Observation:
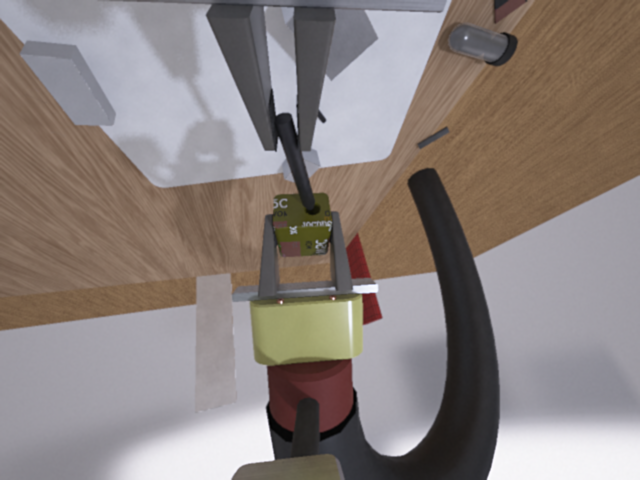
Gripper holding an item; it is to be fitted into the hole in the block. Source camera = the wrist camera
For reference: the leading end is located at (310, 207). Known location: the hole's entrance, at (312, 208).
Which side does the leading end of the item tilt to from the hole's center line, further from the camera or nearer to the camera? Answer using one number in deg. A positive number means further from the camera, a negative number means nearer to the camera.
1
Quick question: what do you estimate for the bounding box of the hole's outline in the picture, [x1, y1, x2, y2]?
[305, 202, 319, 214]
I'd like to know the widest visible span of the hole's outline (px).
15
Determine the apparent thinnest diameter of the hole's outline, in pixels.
11
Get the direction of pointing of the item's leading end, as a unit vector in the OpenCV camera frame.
[0.16, 0.50, 0.85]
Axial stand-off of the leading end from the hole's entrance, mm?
1.2 mm
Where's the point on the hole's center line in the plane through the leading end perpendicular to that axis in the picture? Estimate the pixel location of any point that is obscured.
(312, 207)
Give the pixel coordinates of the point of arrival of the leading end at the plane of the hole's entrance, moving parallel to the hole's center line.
(310, 208)
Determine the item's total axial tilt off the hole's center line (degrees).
11
